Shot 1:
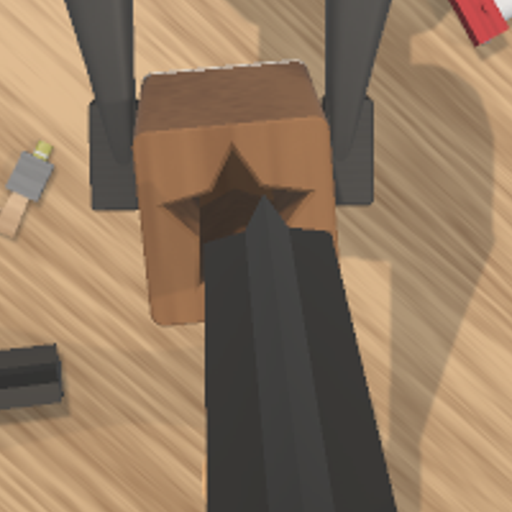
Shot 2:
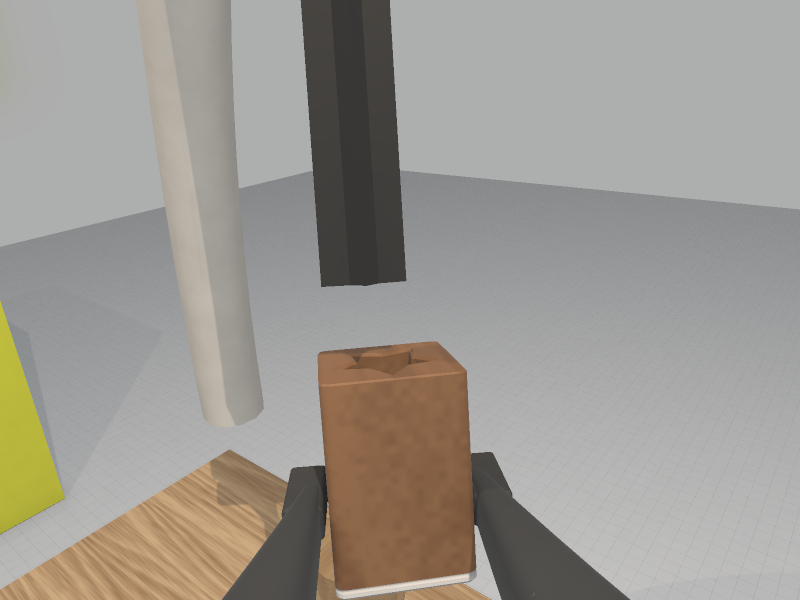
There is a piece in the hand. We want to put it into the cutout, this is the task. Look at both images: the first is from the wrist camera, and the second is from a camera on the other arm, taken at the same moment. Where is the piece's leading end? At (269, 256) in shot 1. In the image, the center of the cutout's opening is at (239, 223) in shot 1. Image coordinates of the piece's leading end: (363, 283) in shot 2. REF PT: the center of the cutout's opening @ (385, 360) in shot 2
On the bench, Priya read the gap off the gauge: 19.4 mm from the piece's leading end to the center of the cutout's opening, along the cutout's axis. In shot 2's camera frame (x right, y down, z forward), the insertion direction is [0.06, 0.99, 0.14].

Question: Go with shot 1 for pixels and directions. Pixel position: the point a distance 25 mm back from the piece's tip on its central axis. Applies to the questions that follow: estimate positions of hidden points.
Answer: (277, 320)
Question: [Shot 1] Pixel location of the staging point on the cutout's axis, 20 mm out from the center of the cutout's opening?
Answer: (242, 261)
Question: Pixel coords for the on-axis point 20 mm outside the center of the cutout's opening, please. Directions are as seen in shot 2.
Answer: (380, 279)
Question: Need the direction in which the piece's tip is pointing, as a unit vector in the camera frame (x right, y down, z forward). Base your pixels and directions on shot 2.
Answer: [0.06, 0.99, 0.09]
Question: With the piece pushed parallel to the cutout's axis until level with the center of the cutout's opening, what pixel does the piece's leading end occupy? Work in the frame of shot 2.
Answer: (368, 361)
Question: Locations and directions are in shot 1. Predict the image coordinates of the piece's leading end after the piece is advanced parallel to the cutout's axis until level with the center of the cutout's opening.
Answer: (263, 220)
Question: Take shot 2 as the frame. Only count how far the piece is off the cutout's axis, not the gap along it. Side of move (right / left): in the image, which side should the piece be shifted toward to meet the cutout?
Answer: Right
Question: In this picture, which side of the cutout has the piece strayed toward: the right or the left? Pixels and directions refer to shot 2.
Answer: It has strayed toward the left.
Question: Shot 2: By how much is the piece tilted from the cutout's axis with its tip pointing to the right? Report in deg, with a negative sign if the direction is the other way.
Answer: 0
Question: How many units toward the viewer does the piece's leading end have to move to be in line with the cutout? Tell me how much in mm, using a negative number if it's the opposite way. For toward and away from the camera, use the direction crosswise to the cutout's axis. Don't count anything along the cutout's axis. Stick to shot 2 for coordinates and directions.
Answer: 0
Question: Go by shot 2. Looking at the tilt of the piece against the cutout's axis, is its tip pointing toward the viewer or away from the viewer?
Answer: toward
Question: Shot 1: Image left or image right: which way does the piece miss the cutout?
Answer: Image right
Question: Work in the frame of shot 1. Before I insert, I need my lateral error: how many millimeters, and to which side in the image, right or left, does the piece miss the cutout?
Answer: 4 mm, right
